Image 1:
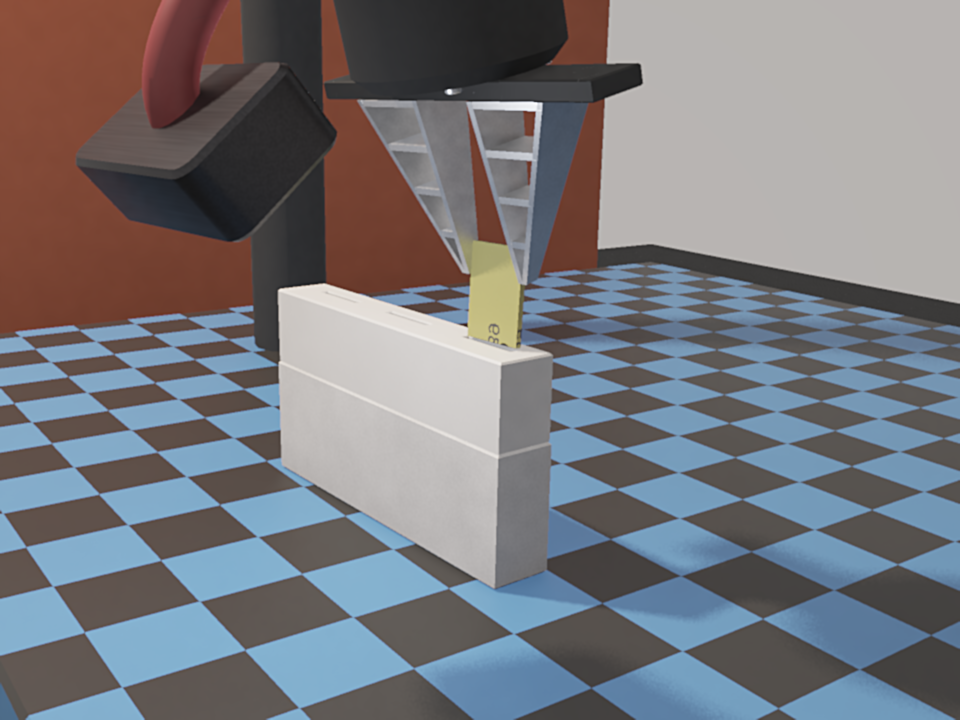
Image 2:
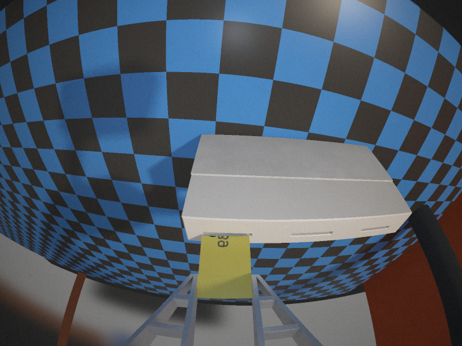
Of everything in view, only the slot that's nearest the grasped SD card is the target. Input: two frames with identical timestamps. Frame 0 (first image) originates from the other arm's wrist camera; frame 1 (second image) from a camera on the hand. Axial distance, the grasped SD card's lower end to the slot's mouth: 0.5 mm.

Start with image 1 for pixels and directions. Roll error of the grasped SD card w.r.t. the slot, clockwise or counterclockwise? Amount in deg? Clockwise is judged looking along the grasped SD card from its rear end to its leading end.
counterclockwise, 2°
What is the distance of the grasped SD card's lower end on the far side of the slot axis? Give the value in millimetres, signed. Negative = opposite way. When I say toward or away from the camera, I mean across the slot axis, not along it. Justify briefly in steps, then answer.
Image 1: leading end at [493, 342], slot at [489, 343]
Image 2: leading end at [225, 236], slot at [227, 234]
Let g be the gap along the axis, d the offset away from image 1's camera, and s the offset to the right in image 1
s ≈ 1.4 mm
In image 1 it looks 0.5 mm out along the axis: 0.97 g + 0.24 d = 0.5
In image 2 it looks -0.8 mm across the axis (right is positive): 0.77 d - 0.64 s = -0.8
Solving: g = 0.5 mm, d = 0.1 mm
So: 0.1
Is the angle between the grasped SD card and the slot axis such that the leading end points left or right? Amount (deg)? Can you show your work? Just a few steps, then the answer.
Leading end at [493, 342]
30 mm back along its center line: [499, 250]
If it were straight, that would be at [495, 250]
The difference has a component of 3.6 px right
At about 3.12 px/mm, that's 3.6 / 3.12 = 1.2 mm
Its rear end leans asin(1.2 / 30) = 2° that way, so its leading end points left
So: left, 2°
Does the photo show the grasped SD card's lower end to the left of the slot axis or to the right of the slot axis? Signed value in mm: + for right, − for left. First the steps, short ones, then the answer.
Leading end at [493, 342], slot at [489, 343]
Gap along the axis ≈ 0.5 mm
Pushed straight in, it lands at [493, 343]
Its miss has a component of 4.3 px right
Scale that way ≈ 3.06 px/mm
Offset = 4.3 / 3.06 = 1.4 mm
So: 1.4
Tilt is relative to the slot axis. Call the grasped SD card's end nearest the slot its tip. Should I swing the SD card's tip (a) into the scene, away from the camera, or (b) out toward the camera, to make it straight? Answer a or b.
a
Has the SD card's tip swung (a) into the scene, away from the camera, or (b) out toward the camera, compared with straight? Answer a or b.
b
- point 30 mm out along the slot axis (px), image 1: [491, 252]
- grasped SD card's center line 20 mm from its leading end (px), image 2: [224, 274]
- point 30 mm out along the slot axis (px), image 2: [224, 292]
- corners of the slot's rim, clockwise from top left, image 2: [202, 232], [251, 234], [251, 236], [203, 234]
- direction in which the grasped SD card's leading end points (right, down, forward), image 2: [0.00, -0.70, 0.71]
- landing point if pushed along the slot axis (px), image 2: [225, 235]
